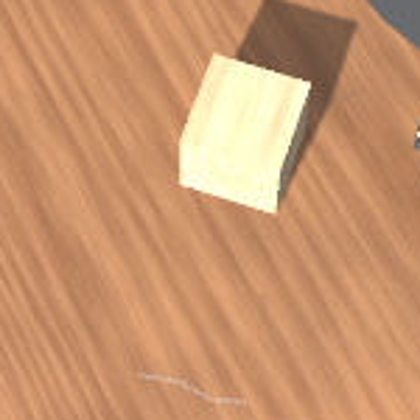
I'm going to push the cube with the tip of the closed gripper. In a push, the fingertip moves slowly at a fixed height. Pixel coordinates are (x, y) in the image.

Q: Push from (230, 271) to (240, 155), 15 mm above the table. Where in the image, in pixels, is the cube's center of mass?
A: (244, 134)

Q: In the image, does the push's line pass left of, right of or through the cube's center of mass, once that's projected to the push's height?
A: Through it

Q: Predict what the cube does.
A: It slides along with almost no turn.
